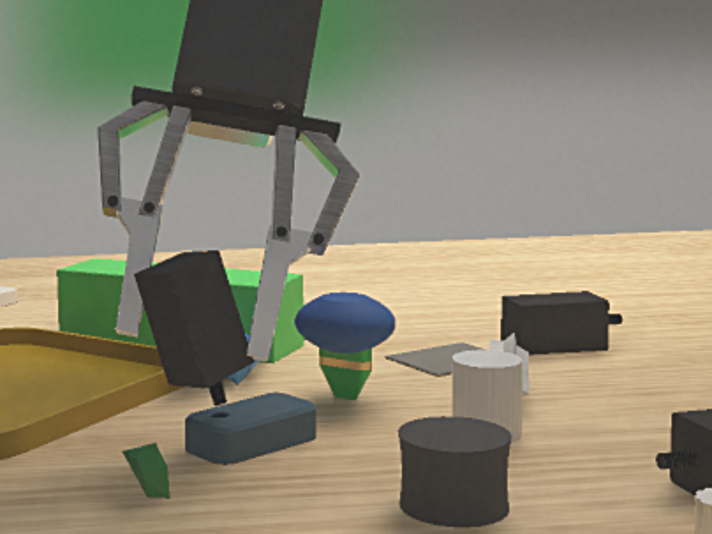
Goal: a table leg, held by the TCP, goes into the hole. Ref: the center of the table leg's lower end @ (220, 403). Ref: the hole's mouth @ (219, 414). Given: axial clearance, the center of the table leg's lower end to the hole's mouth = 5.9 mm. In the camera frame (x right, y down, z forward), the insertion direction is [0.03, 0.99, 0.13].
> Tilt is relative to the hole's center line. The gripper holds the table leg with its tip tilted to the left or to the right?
The tip is tilted to the right.

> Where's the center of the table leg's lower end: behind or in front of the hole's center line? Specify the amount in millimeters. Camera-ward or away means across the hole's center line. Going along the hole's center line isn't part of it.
Can't tell exactly from this view: probably between 11.0 mm in front and 1.0 mm in front. A closer look or another angle would help.

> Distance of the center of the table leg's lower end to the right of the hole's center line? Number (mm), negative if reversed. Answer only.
+0.6

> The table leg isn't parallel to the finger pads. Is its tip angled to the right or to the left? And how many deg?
Right, 27°

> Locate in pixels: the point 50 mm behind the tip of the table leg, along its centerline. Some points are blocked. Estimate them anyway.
(183, 286)

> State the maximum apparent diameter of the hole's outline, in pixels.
18 px

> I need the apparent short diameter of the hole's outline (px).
6 px

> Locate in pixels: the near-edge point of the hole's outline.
(219, 417)

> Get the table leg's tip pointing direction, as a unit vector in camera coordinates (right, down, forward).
[0.30, 0.95, 0.13]

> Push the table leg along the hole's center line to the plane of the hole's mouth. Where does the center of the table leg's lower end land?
(220, 417)

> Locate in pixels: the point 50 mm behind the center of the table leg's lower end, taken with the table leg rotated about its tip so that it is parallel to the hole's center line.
(217, 280)

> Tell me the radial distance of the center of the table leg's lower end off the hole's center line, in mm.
3.4 mm
